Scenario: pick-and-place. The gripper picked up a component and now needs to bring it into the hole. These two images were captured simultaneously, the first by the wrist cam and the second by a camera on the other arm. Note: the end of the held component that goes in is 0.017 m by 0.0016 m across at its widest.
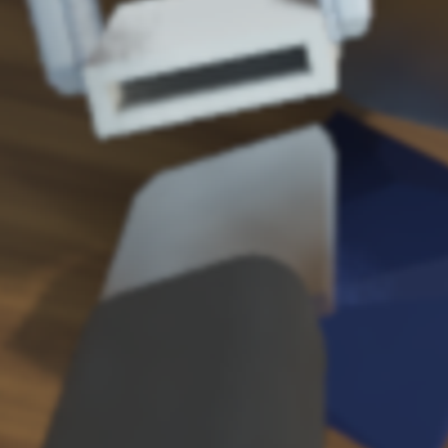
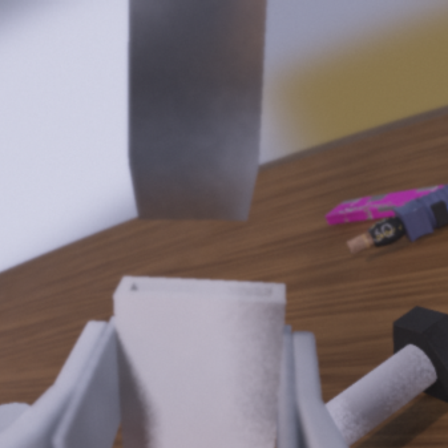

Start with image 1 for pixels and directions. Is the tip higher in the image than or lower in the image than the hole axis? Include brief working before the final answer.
Tip at x=238, y=154, hole at x=209, y=78
Gap along the axis ≈ 7.7 mm
Pushed straight in, it lands at x=242, y=134
Its miss has a component of 56.5 px toward the bottom of the picture
Scale that way ≈ 10.73 px/mm
Offset = 56.5 / 10.73 = 5.3 mm
So: Lower

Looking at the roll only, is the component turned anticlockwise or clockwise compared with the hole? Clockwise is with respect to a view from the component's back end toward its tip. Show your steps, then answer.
Across its tip, its midline runs from x=159, y=178 to x=318, y=129
Matched to the hole, that would run from x=157, y=170 to x=320, y=138
So it's rolled about 6° anticlockwise
So: Anticlockwise

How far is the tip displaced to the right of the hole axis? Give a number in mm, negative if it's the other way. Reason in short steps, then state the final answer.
Tip at x=238, y=154, hole at x=209, y=78
Gap along the axis ≈ 7.7 mm
Pushed straight in, it lands at x=242, y=134
Its miss has a component of 32.6 px to the right
Scale that way ≈ 11.12 px/mm
Offset = 32.6 / 11.12 = 2.9 mm
So: +2.9
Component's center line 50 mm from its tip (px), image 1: x=207, y=325
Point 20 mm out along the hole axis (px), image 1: x=194, y=126
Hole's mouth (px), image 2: x=201, y=288
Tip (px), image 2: x=192, y=219
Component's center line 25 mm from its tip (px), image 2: x=196, y=31
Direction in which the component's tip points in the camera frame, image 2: [-0.05, 0.87, 0.48]
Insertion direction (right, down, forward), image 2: [-0.05, 0.87, 0.48]
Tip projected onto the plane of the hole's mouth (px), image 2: x=192, y=272

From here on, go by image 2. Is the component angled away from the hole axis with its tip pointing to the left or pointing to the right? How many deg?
0°
